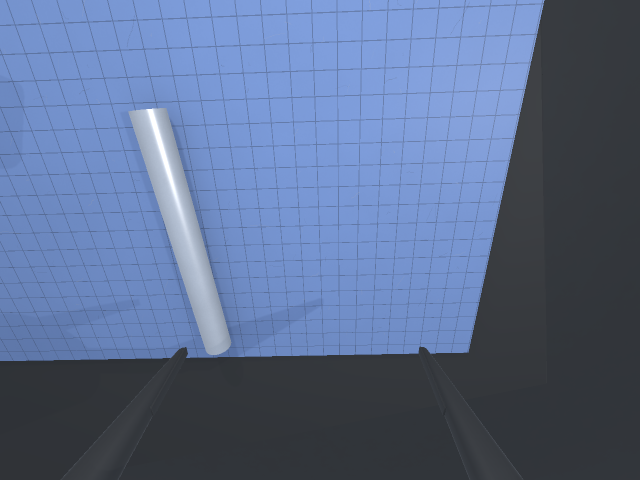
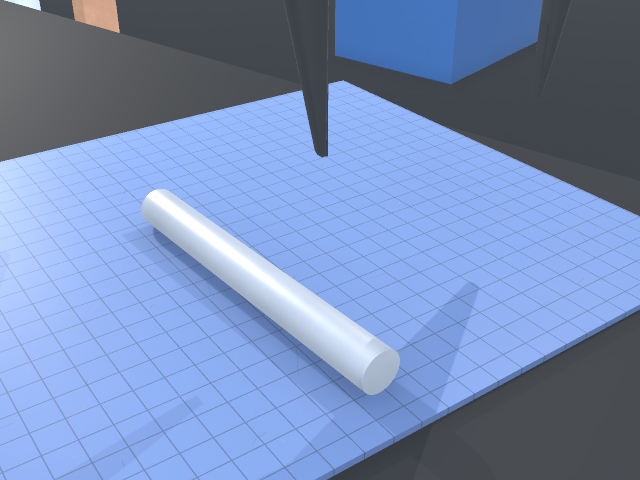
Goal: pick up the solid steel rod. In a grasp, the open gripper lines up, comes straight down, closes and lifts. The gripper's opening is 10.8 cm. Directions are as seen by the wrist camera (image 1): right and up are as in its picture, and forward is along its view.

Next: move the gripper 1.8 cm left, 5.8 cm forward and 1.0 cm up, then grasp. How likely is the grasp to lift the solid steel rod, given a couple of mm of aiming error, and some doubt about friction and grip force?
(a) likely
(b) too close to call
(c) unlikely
c

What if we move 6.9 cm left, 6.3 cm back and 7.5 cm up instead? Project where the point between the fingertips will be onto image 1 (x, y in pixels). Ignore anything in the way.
(20, 147)

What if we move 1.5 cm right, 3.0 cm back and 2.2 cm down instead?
(338, 439)

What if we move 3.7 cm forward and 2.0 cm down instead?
(306, 361)

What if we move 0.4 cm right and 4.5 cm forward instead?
(313, 323)

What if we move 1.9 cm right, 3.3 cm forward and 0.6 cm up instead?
(339, 318)

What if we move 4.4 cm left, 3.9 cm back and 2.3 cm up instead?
(166, 322)

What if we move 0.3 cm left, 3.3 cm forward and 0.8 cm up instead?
(300, 315)
